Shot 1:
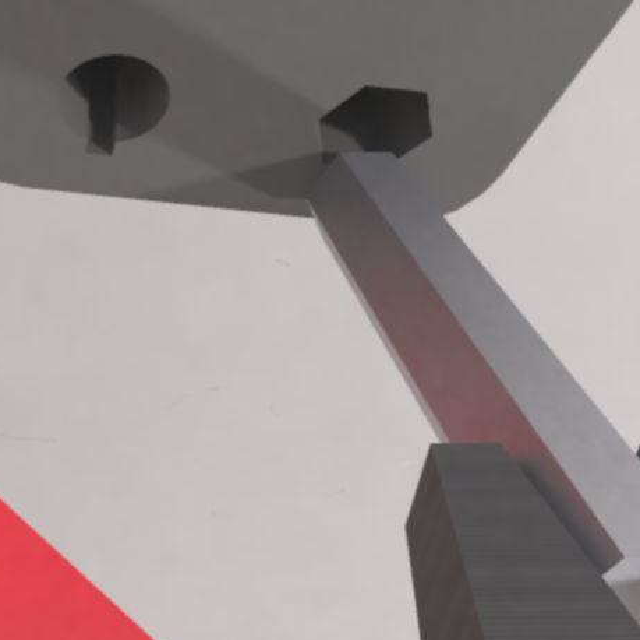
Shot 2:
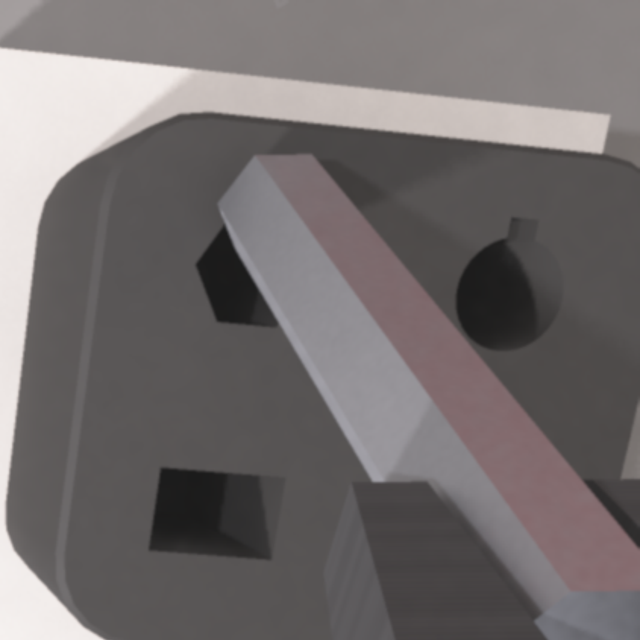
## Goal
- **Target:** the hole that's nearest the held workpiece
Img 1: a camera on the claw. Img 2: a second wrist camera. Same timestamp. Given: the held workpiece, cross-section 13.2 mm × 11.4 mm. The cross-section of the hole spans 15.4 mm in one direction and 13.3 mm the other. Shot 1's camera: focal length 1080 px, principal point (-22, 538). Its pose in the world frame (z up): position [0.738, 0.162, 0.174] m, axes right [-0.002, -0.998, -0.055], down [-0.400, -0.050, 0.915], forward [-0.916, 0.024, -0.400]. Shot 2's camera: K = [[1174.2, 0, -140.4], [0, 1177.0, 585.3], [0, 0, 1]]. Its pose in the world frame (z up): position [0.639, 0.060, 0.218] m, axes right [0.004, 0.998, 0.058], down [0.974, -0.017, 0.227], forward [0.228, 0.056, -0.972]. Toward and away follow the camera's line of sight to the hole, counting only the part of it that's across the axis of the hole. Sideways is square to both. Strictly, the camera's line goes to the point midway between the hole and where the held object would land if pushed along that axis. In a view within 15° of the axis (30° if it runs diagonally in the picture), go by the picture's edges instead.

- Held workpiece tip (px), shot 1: (356, 196)
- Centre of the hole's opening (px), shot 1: (373, 129)
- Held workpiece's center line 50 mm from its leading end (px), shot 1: (498, 405)
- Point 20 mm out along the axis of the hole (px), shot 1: (388, 259)
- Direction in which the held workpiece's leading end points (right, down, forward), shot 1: [0.00, -0.64, 0.77]
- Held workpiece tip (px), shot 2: (272, 203)
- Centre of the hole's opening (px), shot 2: (255, 270)
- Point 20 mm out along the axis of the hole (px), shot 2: (326, 263)
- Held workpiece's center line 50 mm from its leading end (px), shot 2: (429, 428)
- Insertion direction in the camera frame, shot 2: [-0.06, -0.23, 0.97]
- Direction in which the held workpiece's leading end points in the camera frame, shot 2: [0.00, -0.64, 0.77]
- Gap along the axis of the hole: 4 mm
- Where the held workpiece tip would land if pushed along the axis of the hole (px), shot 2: (260, 205)
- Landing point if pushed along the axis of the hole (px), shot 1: (353, 172)

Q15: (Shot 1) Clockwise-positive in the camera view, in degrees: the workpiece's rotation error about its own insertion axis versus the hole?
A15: -6.6°

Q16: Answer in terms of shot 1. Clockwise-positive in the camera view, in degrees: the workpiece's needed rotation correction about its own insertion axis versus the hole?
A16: 6.6°

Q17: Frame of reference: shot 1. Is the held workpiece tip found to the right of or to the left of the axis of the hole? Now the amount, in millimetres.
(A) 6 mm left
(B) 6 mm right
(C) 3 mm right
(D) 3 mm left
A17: D

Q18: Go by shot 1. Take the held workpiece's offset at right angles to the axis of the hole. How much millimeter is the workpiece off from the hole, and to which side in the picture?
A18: 3 mm to the left

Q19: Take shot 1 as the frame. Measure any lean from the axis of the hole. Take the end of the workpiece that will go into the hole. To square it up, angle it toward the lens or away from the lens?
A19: Toward the lens

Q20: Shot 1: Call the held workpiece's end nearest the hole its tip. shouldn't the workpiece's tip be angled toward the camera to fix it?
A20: yes

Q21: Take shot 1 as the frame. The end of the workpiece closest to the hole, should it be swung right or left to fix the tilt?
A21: It should be swung right.

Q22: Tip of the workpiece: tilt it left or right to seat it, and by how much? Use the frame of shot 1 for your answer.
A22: Right by 12.5°

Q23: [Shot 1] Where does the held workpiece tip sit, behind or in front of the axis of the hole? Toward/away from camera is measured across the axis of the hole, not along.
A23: Behind

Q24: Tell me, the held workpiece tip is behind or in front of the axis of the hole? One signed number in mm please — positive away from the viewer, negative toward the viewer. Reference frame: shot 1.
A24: 7
